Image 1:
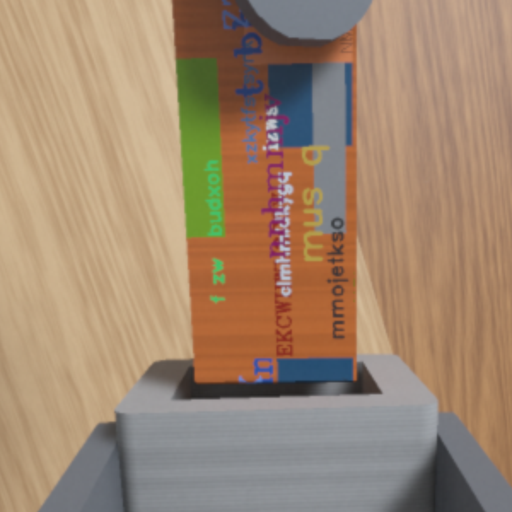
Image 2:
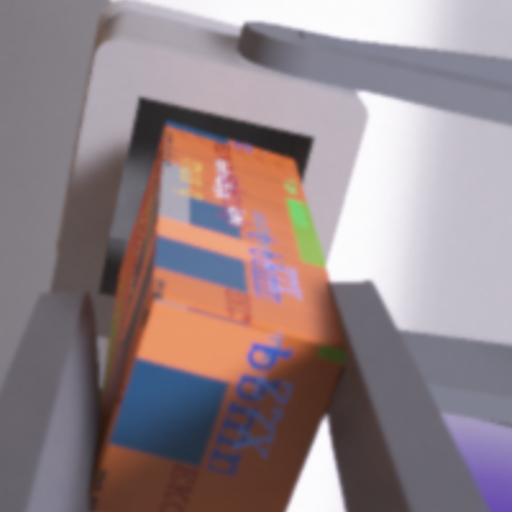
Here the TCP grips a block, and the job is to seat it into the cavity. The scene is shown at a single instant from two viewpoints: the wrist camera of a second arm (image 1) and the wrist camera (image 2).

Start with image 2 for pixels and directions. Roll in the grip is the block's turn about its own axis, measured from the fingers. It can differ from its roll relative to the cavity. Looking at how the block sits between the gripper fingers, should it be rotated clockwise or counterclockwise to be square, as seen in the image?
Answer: Counterclockwise

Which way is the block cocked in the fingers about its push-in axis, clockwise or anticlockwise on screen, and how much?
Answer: clockwise, 20°

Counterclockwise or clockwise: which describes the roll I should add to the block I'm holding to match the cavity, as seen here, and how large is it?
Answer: Counterclockwise, 5°.
